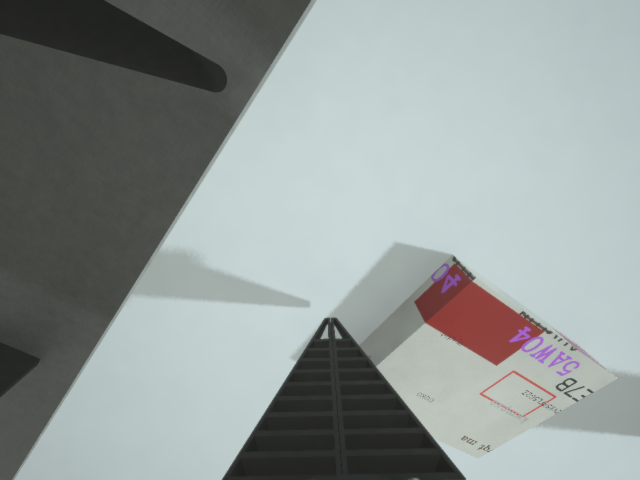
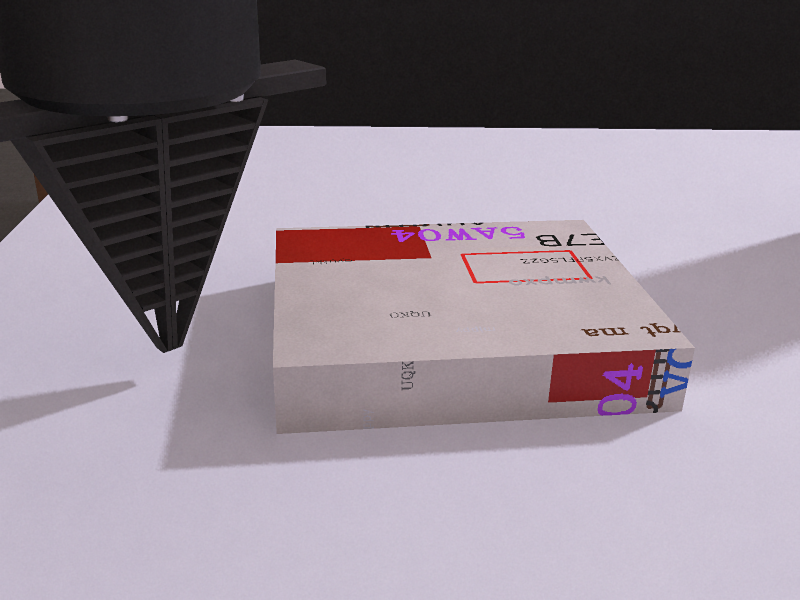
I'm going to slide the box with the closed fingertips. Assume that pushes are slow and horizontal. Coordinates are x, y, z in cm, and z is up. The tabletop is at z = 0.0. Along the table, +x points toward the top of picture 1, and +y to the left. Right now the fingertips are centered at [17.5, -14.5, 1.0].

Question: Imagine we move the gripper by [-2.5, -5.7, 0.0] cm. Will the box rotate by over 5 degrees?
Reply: No
